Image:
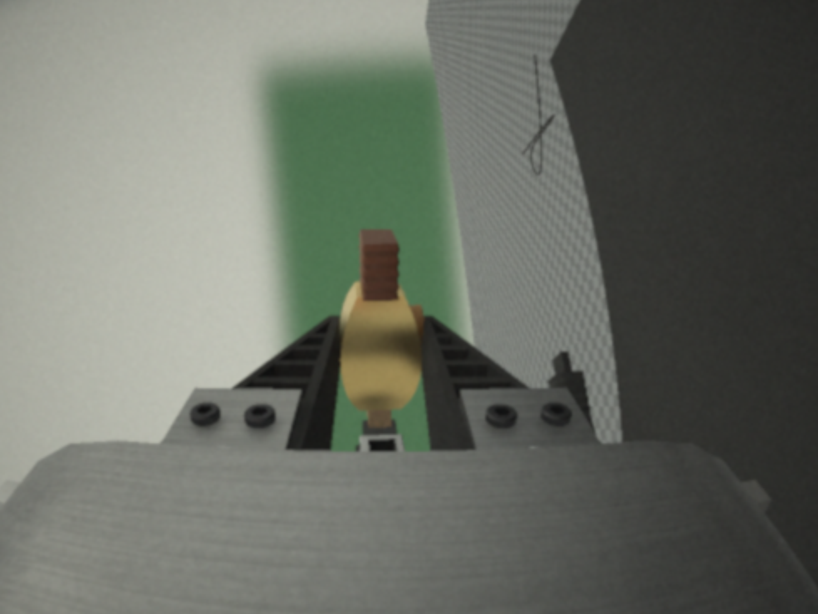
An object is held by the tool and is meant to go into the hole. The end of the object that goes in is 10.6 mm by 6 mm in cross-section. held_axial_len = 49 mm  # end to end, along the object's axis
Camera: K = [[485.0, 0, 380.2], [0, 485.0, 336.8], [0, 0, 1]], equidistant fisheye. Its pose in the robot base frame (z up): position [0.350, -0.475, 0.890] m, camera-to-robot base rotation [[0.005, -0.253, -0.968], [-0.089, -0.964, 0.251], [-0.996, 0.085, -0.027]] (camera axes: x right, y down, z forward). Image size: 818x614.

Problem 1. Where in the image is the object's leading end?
[378, 416]

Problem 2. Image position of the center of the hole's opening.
[383, 452]

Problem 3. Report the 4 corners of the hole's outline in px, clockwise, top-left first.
[368, 440], [394, 439], [398, 465], [371, 466]

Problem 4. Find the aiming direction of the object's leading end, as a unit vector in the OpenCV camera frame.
[0.00, 0.91, 0.42]

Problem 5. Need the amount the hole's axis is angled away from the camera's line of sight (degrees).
51°

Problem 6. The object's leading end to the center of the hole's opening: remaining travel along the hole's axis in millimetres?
11.5 mm

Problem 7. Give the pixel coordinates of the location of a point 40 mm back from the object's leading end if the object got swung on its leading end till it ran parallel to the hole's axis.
[379, 274]

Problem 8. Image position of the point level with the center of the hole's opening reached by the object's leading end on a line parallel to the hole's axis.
[378, 449]

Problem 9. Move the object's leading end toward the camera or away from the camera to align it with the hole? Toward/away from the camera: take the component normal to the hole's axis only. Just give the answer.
toward

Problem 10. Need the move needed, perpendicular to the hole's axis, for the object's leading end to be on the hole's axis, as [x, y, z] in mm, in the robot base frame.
[0.9, -0.9, -1.3]

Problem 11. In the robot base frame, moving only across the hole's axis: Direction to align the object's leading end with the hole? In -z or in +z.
-z

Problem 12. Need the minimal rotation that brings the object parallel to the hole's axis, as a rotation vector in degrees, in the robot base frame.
[0, 0, 0]

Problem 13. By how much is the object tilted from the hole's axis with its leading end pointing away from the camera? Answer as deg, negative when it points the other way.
0
